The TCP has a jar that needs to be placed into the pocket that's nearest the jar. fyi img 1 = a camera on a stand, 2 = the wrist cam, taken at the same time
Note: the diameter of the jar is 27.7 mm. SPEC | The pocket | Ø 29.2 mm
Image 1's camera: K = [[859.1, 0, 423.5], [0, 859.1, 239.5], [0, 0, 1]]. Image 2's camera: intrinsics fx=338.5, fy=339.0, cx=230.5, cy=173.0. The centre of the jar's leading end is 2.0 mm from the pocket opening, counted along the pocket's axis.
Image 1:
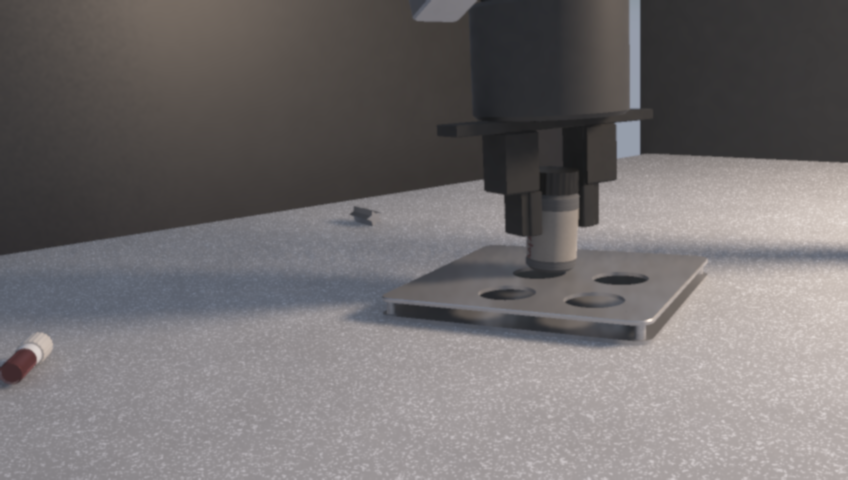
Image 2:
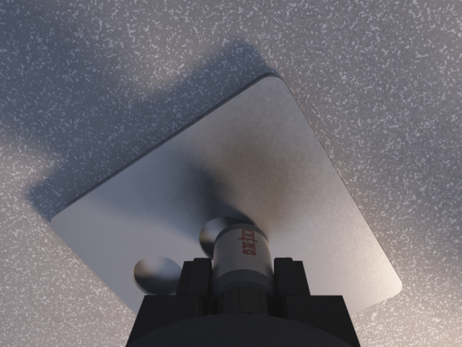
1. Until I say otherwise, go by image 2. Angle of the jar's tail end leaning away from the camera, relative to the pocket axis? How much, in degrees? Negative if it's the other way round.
3.4

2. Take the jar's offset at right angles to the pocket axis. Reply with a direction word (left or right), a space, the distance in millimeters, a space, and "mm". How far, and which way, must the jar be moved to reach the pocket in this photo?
left 8 mm

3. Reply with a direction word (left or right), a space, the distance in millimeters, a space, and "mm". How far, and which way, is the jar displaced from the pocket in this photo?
right 8 mm
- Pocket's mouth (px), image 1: x=539, y=272
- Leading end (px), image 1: x=550, y=267
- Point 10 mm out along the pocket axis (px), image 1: x=538, y=254
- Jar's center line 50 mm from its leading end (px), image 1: x=554, y=177
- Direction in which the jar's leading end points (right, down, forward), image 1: [-0.01, 0.97, 0.23]
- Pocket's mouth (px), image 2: x=226, y=240
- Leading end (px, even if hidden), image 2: x=241, y=243
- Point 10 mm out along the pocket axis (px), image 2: x=225, y=252
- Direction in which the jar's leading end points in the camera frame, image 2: [0.01, -0.45, 0.89]
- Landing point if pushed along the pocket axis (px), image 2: x=241, y=241
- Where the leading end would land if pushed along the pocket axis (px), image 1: x=550, y=270
